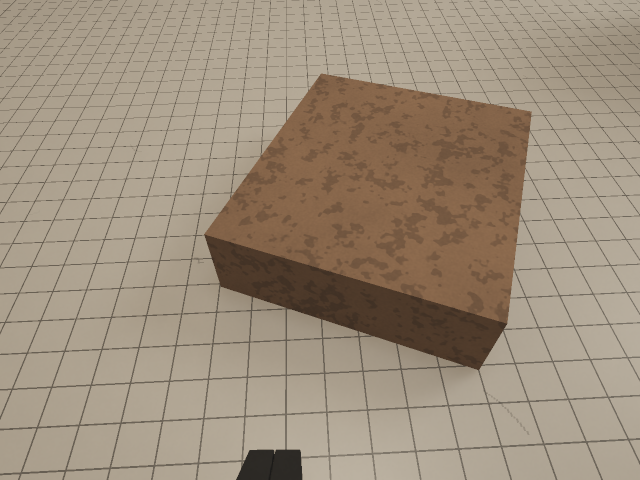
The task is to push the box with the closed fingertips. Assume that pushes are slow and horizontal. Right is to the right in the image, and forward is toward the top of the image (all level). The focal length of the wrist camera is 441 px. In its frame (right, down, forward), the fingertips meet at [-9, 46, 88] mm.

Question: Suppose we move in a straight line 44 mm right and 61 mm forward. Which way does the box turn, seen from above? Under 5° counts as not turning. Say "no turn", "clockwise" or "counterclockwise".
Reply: counterclockwise

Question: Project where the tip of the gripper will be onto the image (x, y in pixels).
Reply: [442, 238]

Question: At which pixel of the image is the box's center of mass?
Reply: [385, 194]

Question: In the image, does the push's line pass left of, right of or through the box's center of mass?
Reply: Right of it
